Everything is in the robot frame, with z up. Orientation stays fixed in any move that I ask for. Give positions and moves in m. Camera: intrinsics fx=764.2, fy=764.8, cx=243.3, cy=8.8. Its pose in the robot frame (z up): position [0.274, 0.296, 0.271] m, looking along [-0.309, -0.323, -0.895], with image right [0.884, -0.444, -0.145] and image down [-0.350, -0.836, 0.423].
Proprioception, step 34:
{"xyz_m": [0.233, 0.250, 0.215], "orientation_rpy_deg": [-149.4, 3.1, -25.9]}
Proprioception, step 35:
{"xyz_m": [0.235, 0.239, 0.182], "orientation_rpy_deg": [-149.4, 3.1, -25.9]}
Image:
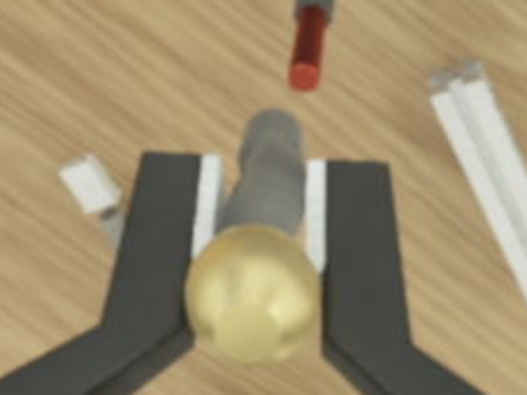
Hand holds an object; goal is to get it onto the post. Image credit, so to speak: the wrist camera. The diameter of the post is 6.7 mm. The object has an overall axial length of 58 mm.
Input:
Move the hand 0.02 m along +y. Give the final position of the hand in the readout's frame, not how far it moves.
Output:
[0.235, 0.259, 0.182]

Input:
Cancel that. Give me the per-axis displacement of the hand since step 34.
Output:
[0.002, -0.011, -0.033]

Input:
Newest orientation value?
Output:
[-149.4, 3.1, -25.9]

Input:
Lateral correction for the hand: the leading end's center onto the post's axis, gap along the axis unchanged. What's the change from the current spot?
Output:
[0.003, -0.002, 0.000]
